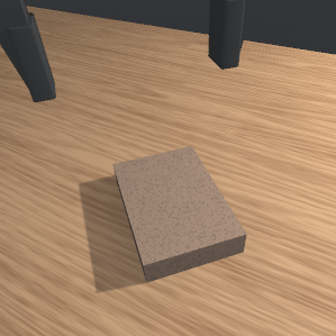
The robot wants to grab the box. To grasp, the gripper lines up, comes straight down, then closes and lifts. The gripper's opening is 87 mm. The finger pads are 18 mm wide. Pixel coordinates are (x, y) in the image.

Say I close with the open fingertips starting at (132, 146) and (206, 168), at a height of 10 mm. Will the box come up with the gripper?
No.
